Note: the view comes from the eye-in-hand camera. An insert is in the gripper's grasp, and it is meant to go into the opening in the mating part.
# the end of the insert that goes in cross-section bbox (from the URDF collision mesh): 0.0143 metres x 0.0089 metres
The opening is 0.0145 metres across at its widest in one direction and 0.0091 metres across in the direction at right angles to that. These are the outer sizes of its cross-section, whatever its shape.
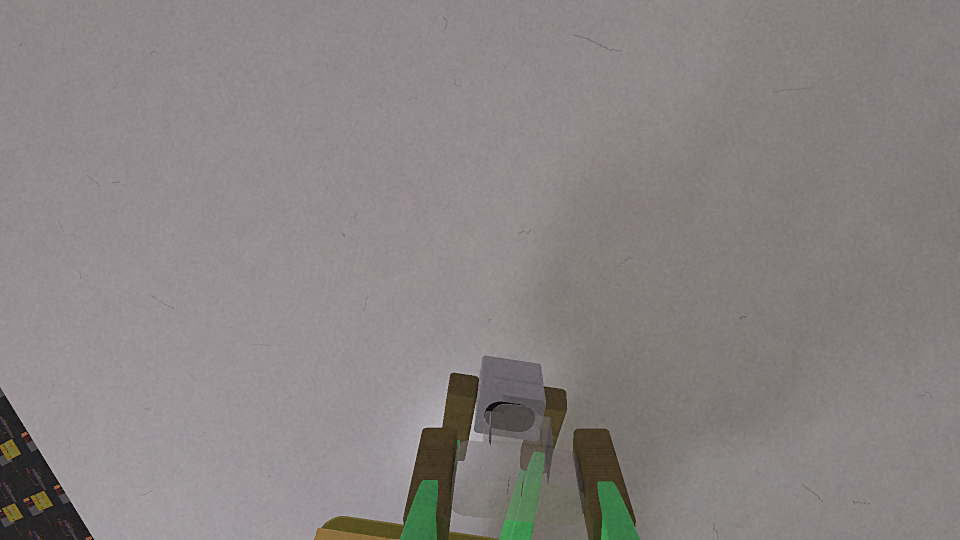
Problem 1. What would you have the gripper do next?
Turn the insert 4 degrees clockwise, as seen from its rear end. Move the insert 1.5 mm to the left and 1.0 mm further from the camera. Then slide it straight in.
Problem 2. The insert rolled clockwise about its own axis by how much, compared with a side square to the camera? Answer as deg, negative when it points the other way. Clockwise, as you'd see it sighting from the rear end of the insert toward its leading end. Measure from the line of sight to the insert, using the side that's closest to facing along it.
7
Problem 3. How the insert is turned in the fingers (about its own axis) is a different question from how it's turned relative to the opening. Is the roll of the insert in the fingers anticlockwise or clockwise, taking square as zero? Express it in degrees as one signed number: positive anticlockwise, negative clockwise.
-5
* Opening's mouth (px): (509, 416)
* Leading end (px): (515, 417)
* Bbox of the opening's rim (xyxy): [484, 401, 534, 432]
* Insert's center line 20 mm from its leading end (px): (516, 462)
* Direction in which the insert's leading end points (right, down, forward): [0.04, -0.32, 0.95]
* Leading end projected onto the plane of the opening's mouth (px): (515, 413)
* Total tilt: 0 degrees
